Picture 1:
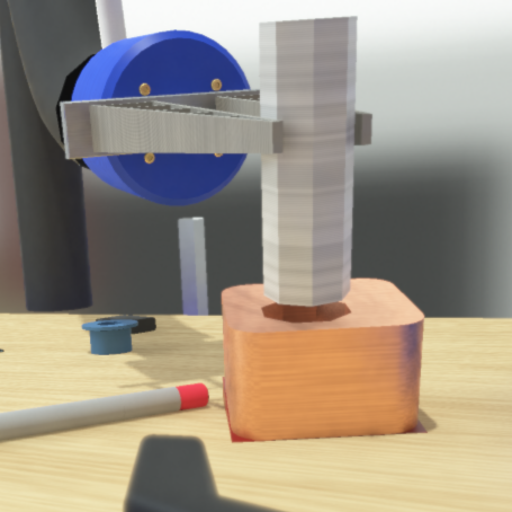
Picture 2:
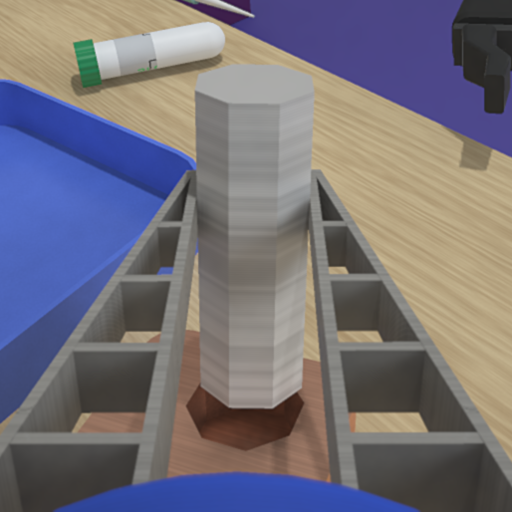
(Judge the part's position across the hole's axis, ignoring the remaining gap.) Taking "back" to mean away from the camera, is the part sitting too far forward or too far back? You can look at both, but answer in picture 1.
too far forward
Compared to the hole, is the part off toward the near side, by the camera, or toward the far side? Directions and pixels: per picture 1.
Toward the near side, 4.8 mm.
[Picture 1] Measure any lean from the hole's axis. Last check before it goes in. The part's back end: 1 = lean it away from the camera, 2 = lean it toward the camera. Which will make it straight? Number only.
1
